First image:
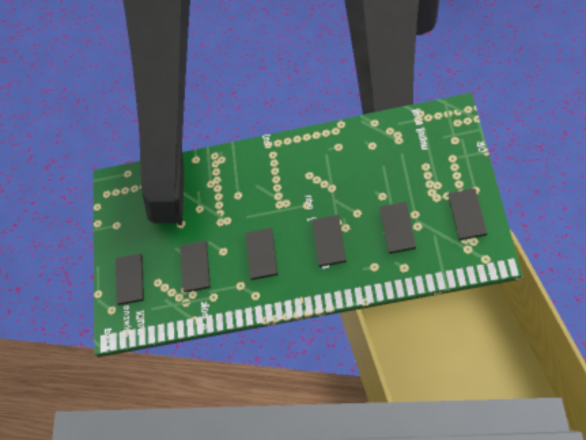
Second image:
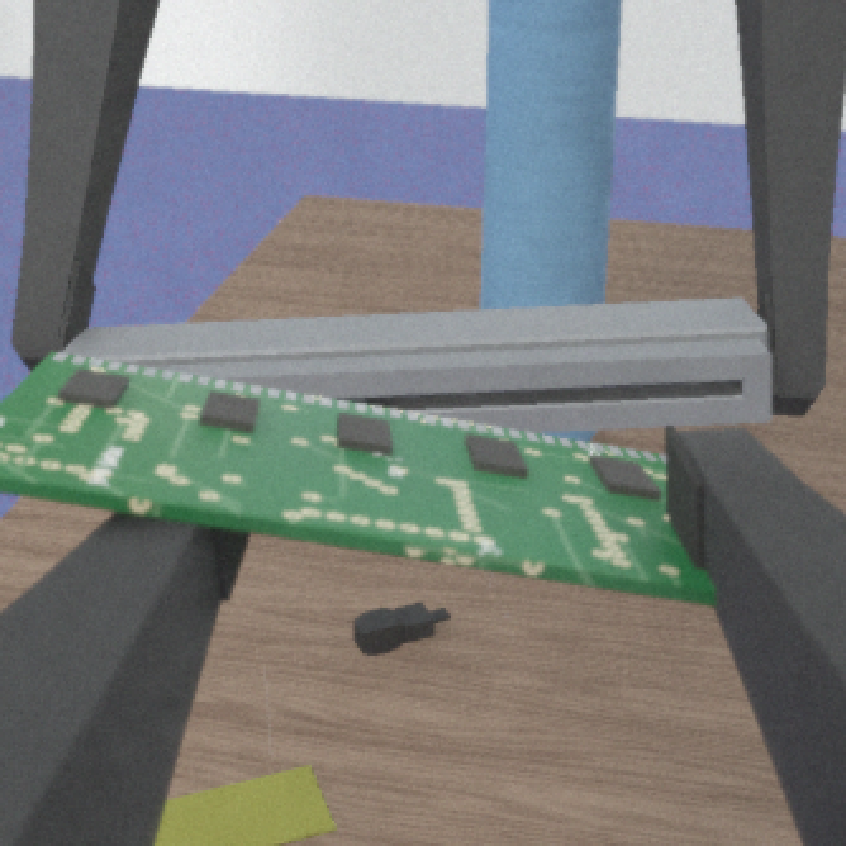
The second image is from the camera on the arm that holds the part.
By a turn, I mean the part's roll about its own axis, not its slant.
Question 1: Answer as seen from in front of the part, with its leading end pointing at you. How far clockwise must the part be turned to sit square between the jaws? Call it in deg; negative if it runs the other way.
13

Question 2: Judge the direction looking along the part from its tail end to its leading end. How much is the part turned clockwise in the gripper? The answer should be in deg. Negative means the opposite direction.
13

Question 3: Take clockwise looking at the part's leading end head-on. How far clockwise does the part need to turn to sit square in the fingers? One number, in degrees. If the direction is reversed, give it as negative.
13

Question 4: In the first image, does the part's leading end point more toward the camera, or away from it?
toward

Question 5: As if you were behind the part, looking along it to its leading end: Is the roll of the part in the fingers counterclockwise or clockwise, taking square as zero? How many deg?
13 degrees clockwise
